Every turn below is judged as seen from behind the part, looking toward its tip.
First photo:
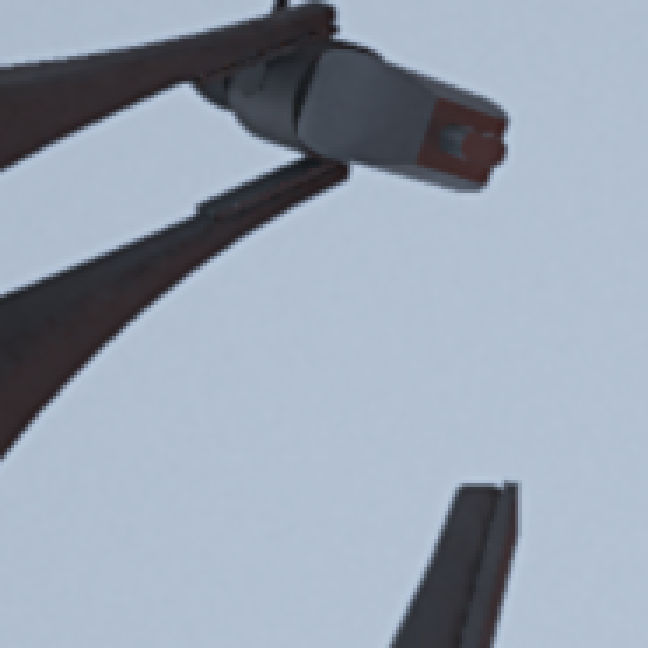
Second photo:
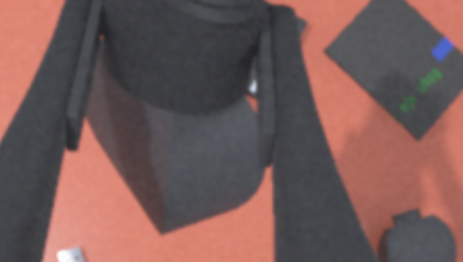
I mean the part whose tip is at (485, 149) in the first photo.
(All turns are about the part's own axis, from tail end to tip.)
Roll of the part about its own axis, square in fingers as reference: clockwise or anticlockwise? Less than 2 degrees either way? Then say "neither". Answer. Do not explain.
anticlockwise
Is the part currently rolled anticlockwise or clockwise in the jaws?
anticlockwise
